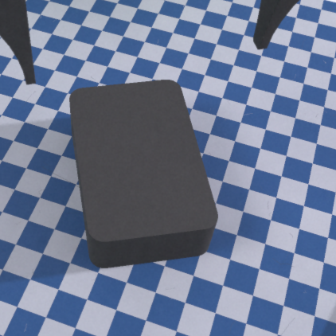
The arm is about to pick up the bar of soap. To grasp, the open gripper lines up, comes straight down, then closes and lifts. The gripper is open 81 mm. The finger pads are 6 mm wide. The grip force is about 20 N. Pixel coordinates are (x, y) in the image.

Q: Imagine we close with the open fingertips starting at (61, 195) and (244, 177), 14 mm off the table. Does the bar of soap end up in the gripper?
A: Yes
